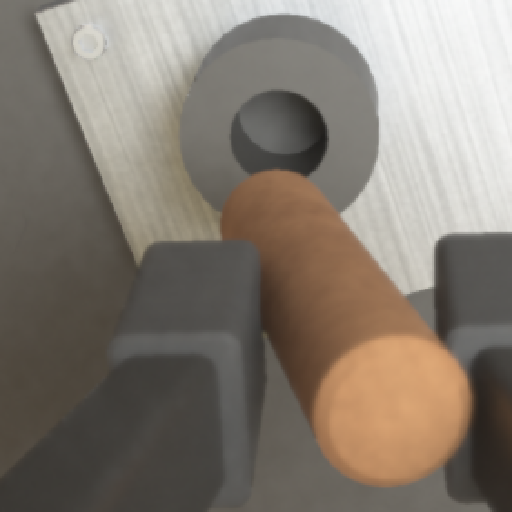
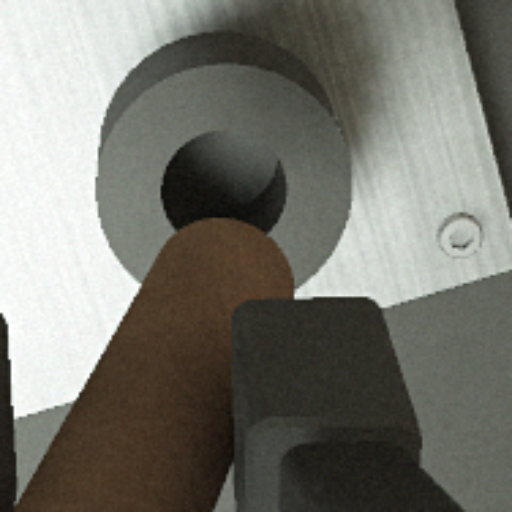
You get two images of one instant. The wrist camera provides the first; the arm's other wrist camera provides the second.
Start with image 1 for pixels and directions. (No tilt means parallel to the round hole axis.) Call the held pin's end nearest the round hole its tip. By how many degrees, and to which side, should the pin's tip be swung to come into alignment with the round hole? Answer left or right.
11 degrees, right
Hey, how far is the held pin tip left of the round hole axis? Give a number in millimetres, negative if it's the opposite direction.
-1
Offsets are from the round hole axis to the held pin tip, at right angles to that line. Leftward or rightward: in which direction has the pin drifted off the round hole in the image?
Rightward
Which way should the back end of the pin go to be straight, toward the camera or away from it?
Away from the camera, by 6°.
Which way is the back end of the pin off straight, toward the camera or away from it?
Toward the camera, by 6°.
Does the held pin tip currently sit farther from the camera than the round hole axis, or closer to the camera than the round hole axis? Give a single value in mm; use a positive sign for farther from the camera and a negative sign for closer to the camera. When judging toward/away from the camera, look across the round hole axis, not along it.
1
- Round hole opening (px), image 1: (279, 138)
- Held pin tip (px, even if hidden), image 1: (273, 222)
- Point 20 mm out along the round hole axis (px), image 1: (269, 189)
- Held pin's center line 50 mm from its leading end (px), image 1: (383, 396)
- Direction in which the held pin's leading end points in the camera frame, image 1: [-0.18, -0.32, 0.93]
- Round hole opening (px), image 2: (223, 191)
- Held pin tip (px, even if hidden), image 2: (225, 281)
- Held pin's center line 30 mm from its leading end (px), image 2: (144, 452)
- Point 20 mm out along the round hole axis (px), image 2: (232, 258)
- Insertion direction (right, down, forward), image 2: [0.03, -0.39, 0.92]
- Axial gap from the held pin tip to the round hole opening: 28 mm
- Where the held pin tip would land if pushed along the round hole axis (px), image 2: (214, 182)
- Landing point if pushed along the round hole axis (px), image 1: (286, 145)
